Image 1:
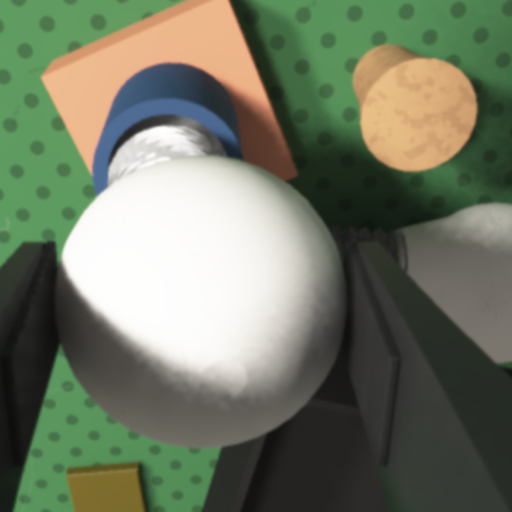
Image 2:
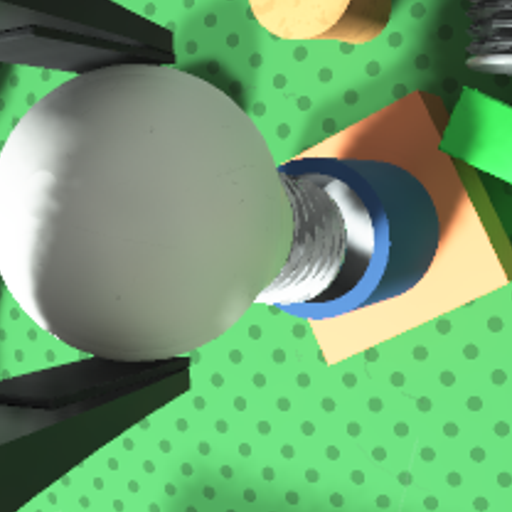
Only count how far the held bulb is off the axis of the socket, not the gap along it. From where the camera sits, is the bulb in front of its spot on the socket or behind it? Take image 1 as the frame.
in front
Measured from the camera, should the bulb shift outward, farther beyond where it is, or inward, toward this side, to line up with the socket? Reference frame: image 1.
Outward
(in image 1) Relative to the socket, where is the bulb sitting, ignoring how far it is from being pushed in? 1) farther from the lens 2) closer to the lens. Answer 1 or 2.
2
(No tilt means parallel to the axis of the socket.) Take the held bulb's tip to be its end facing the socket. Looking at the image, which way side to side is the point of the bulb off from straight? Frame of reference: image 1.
Left
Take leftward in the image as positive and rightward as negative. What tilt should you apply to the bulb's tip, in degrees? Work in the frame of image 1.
-8°
